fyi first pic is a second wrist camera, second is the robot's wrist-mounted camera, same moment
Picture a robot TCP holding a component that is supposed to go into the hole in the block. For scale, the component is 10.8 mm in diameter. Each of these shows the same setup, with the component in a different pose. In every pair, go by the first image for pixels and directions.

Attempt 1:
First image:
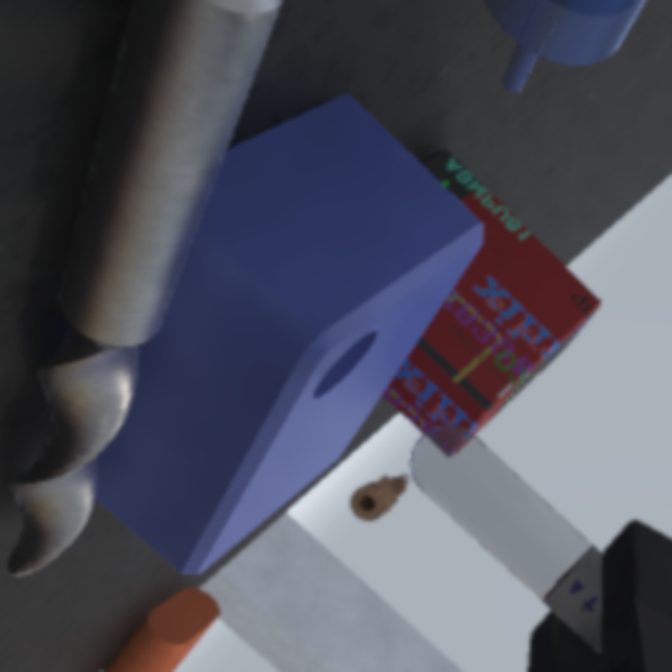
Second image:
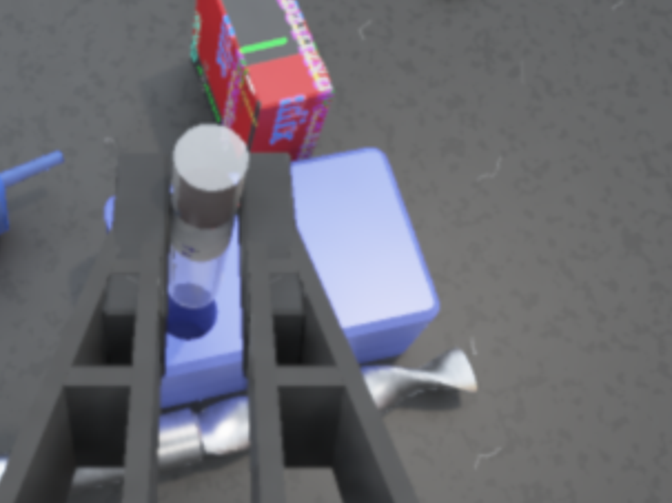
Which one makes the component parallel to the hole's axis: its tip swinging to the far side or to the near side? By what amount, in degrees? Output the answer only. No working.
0°
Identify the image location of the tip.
(420, 437)

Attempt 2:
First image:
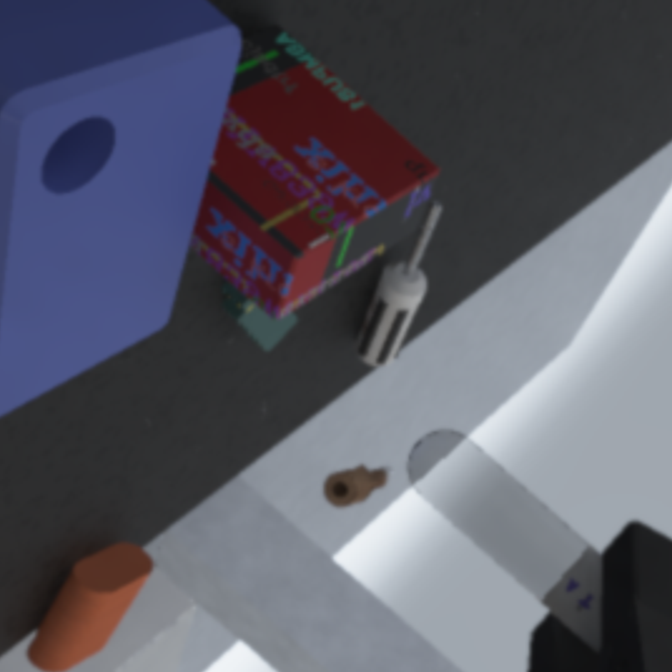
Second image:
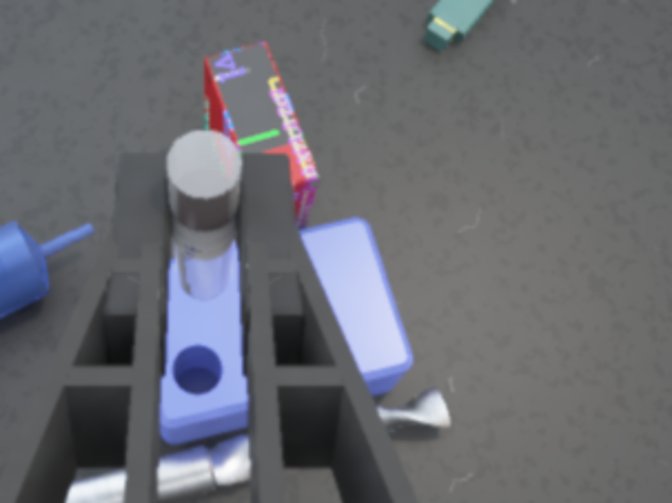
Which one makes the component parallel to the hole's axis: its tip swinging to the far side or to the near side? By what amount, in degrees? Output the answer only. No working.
0°
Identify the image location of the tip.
(417, 443)

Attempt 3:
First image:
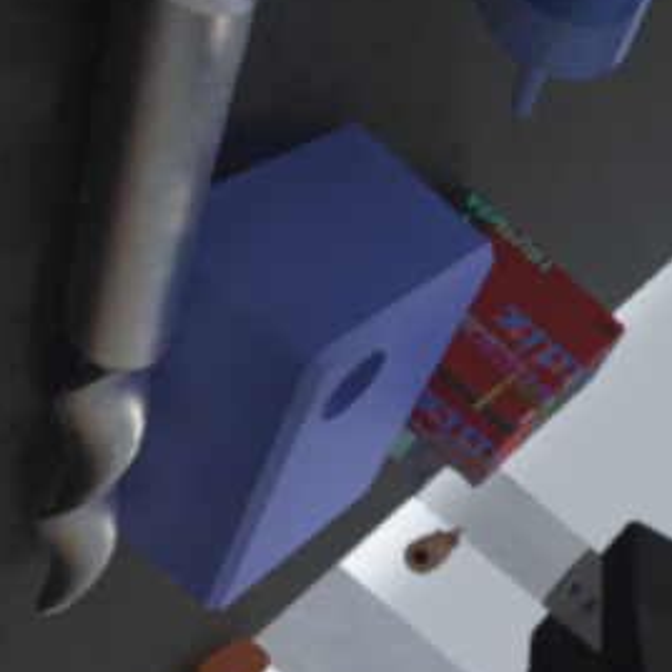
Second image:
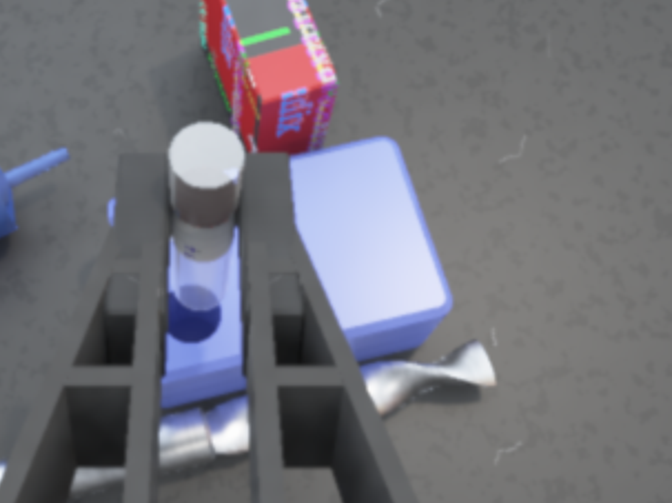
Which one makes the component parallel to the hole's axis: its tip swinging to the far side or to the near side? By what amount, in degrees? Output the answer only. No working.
far side, 4°
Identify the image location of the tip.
(413, 447)

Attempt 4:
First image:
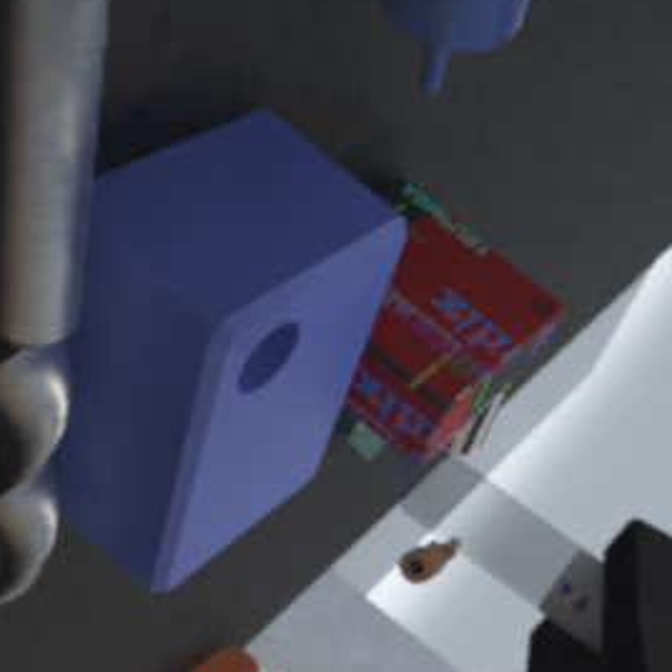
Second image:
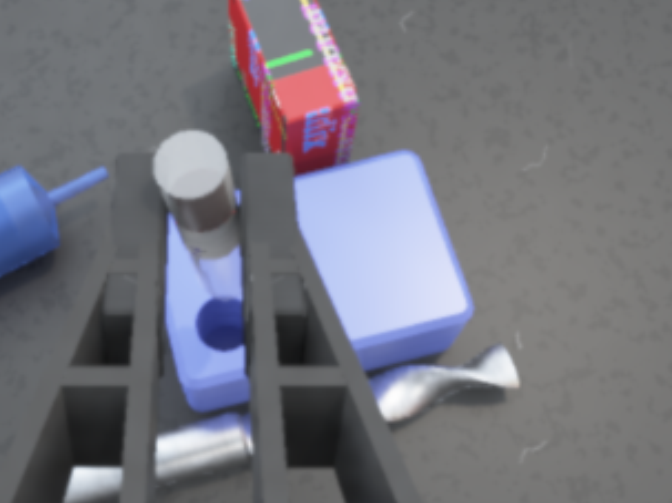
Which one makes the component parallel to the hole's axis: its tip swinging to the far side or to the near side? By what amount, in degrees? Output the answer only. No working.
near side, 2°
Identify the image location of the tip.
(404, 466)

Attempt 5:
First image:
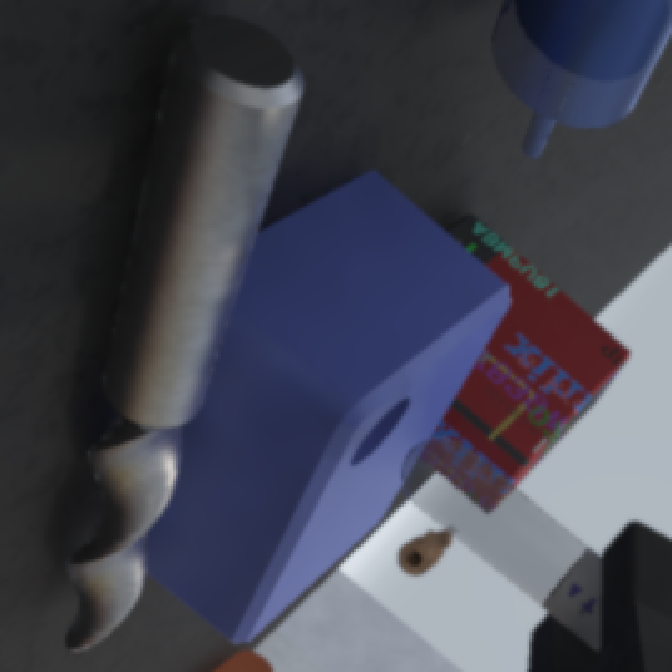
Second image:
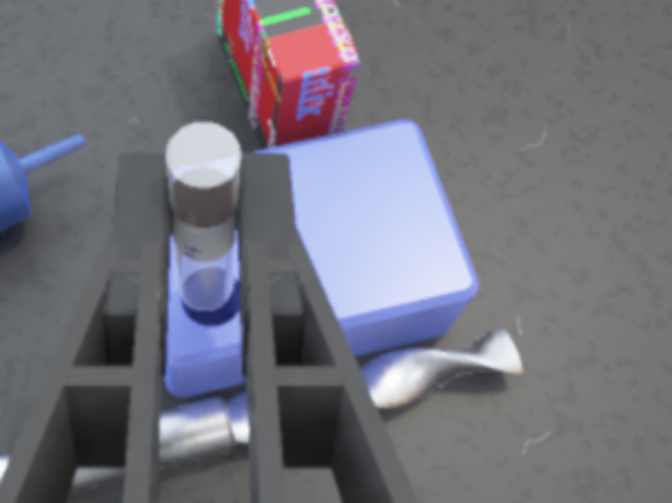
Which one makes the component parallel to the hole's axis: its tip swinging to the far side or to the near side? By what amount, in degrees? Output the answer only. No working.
far side, 2°
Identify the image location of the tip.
(410, 452)
